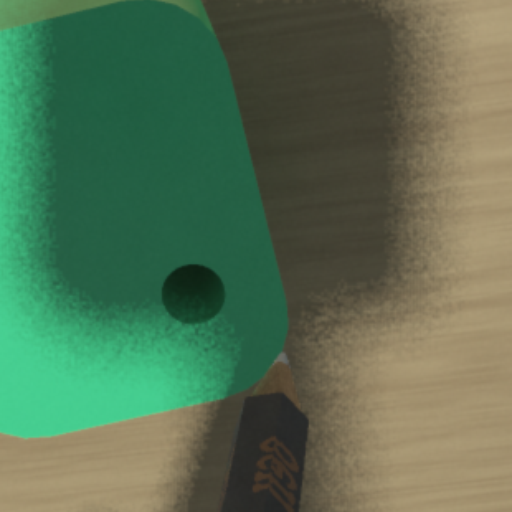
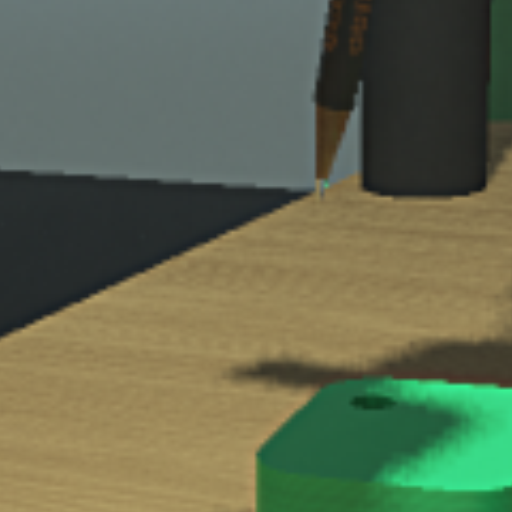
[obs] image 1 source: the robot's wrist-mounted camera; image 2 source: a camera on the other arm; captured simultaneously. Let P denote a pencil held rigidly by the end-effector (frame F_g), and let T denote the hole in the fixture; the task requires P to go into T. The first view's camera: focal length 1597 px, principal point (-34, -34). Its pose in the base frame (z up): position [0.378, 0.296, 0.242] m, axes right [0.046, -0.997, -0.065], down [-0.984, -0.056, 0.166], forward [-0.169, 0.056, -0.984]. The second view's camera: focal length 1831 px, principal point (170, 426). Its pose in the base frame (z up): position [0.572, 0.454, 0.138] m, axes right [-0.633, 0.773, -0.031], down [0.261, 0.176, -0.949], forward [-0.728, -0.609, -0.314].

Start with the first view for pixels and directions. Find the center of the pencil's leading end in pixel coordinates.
(282, 355)
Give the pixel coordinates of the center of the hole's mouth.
(193, 294)
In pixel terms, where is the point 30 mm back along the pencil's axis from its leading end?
(261, 484)
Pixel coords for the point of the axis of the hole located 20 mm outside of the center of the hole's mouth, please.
(205, 354)
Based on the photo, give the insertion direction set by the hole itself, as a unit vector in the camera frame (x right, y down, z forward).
[0.07, -0.17, 0.98]
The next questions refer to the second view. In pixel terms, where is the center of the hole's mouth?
(373, 402)
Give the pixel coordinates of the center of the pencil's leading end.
(318, 201)
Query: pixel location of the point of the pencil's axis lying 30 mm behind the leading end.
(345, 34)
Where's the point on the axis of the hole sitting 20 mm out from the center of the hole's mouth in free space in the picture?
(373, 297)
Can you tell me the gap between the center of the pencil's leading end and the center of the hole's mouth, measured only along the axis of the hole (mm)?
38 mm
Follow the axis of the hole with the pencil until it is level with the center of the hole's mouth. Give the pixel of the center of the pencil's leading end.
(319, 407)
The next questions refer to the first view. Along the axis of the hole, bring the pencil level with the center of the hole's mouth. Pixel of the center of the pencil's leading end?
(245, 239)
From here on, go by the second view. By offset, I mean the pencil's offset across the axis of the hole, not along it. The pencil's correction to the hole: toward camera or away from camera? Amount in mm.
Away from camera, 3 mm.
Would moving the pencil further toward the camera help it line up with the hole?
No
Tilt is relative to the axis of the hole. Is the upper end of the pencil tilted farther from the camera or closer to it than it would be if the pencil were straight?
closer
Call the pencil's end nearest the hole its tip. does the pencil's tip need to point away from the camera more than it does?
no
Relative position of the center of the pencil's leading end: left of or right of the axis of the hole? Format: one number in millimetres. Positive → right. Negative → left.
-10
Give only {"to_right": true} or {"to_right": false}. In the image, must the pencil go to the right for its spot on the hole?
{"to_right": true}
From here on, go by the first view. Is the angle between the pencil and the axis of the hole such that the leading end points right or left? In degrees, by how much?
right, 11 deg
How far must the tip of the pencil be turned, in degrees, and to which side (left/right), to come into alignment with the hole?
11 degrees, left
